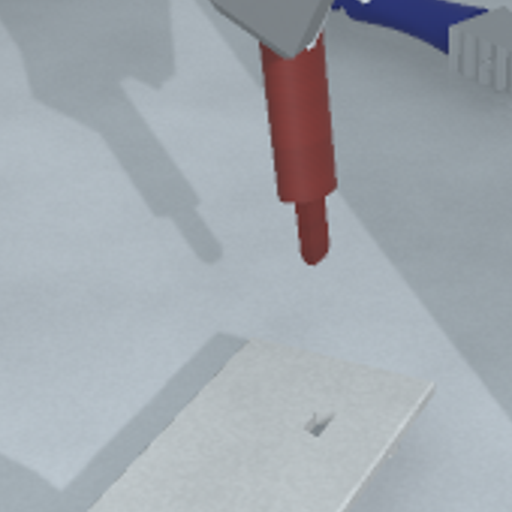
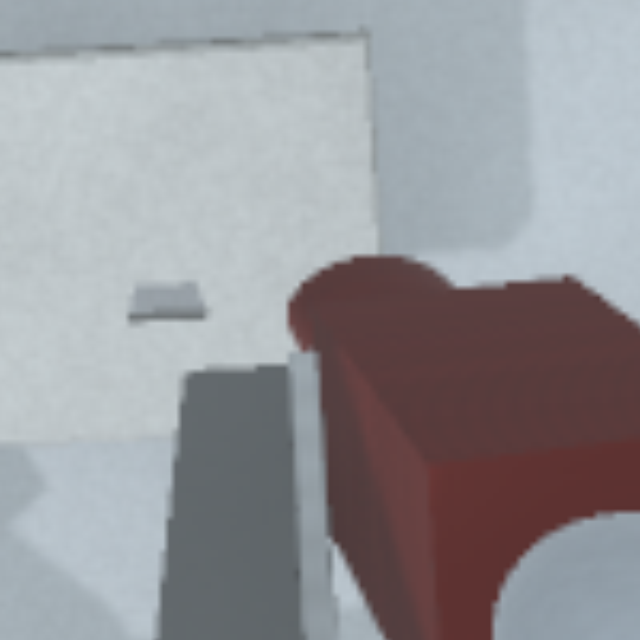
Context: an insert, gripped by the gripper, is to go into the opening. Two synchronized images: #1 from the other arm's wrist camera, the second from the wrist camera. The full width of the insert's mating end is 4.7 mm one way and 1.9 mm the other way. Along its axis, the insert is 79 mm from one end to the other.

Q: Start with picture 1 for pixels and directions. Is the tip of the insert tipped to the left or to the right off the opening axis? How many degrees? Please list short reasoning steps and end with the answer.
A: Tip at (315, 260)
20 mm back along its center line: (297, 92)
If it were straight, that would be at (307, 101)
The difference has a component of 9.5 px to the left
At about 8.85 px/mm, that's 9.5 / 8.85 = 1.1 mm
Its tail end leans asin(1.1 / 20) = 3° that way, so its tip points to the right
=> 3 degrees right
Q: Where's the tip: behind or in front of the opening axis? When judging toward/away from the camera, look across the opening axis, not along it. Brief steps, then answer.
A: Picture 1: tip at (315, 260), opening at (318, 422)
Picture 2: tip at (349, 283), opening at (166, 302)
Let g be the gap along the axis, d the offset away from picture 1's camera, and s the offset to the right in picture 1
s ≈ 0.7 mm
In picture 1 it looks 19.7 mm out along the axis: 0.81 g + 0.59 d = 19.7
In picture 2 it looks -2.5 mm out along the axis: 0.32 g - 0.6 d + 0.74 s = -2.5
Solving: g = 14.9 mm, d = 13.0 mm
=> behind
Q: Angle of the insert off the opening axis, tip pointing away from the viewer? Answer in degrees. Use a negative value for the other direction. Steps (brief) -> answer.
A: If it were straight, the insert would be seen about 61° from end-on
It's seen about 70° from end-on
Its tail end leans 70 - 61 = 9° away from the viewer, so its tip points toward the viewer
=> -9
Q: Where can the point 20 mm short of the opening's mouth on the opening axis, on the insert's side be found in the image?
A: (310, 278)
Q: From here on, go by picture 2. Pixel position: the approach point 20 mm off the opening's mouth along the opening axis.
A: (152, 410)
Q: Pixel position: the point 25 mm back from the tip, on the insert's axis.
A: (423, 372)
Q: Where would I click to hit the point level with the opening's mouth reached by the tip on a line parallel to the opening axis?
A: (342, 212)
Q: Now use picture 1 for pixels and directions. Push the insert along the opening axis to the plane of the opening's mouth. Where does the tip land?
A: (320, 363)
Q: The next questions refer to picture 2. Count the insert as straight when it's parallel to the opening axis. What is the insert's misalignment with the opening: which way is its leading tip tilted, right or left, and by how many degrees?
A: Left, 6 degrees
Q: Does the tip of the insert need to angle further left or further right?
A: Further right
